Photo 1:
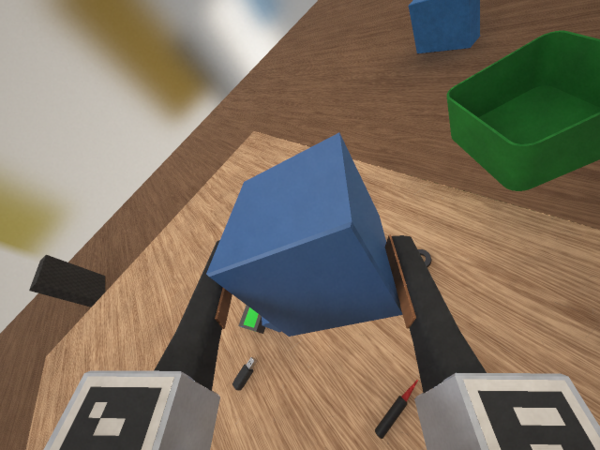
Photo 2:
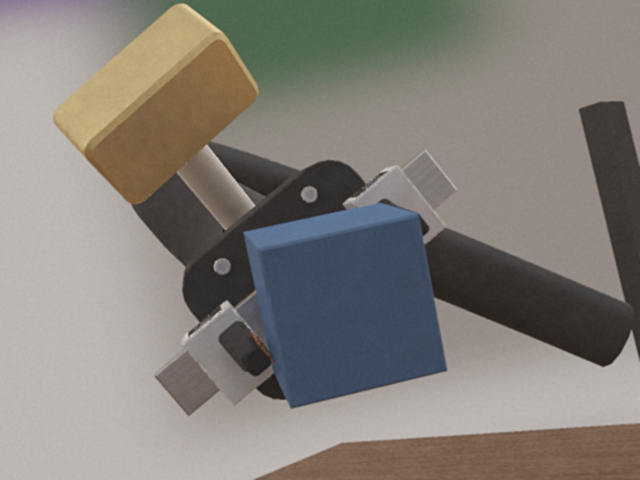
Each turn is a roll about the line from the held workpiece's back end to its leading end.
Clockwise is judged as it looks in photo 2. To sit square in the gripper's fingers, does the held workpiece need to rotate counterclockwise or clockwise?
Counterclockwise
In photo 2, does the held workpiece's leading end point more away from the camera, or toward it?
Toward
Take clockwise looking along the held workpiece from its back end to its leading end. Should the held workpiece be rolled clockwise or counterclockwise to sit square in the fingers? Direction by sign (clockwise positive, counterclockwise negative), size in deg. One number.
27
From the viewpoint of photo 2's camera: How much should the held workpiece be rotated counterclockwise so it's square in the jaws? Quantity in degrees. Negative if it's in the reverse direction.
27
